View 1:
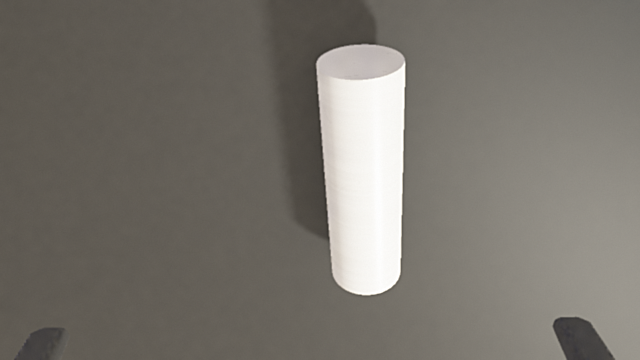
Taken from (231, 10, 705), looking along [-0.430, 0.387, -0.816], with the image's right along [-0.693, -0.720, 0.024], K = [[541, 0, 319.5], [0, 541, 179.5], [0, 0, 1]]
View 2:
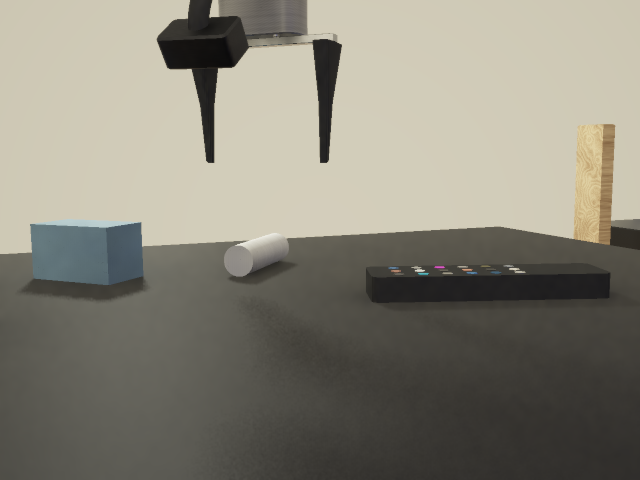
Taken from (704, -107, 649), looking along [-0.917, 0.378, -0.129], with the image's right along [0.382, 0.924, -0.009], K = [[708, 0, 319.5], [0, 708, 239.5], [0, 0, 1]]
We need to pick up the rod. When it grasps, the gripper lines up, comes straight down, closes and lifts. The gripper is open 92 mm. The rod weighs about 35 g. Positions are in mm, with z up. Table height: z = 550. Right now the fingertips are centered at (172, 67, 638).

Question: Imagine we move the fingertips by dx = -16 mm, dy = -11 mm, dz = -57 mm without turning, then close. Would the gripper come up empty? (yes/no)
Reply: yes

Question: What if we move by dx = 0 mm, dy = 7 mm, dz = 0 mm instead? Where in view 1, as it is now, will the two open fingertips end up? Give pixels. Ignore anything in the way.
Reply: (48, 350) and (521, 340)
